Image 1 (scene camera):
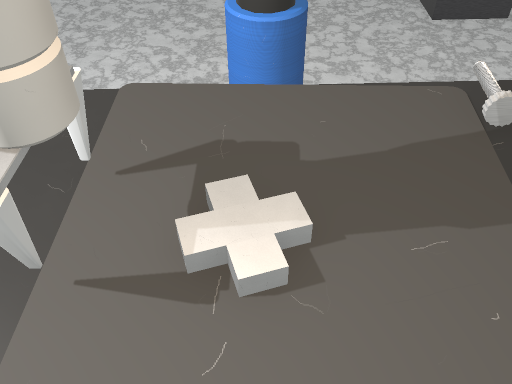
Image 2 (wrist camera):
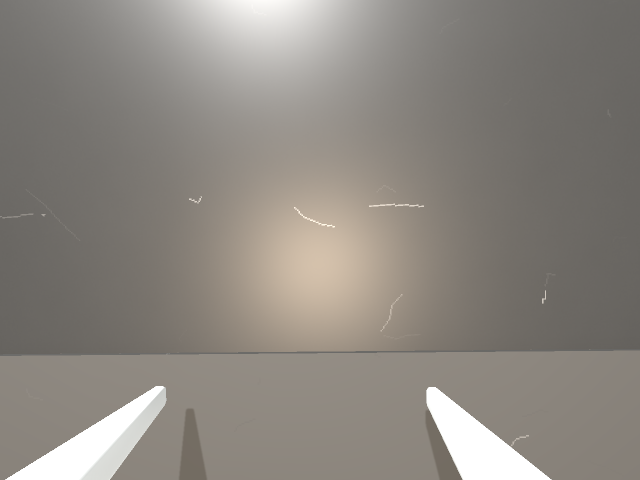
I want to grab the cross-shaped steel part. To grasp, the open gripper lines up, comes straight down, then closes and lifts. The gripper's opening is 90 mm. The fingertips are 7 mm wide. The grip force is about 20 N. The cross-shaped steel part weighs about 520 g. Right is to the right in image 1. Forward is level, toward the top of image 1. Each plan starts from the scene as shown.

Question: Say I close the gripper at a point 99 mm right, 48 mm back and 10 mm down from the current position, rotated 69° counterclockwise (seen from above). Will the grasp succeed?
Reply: No.

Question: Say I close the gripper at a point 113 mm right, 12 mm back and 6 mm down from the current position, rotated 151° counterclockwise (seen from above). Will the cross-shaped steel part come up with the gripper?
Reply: Yes

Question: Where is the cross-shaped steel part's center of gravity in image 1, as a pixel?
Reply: [243, 230]

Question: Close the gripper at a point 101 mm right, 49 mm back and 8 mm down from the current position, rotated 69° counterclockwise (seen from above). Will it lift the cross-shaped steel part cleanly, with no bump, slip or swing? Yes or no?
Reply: No

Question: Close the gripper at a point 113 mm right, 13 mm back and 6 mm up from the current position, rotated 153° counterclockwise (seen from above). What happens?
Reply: The fingers miss it, and close on air.

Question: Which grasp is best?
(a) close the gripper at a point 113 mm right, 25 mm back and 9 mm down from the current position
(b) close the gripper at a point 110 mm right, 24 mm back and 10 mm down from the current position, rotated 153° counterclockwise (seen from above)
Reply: (b)

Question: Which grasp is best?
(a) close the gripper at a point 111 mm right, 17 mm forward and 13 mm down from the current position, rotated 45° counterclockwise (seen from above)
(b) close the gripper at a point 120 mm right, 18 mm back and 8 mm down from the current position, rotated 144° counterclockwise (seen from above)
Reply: (b)

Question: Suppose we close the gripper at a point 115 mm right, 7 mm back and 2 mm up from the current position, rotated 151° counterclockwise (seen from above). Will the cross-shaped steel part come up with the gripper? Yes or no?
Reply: No
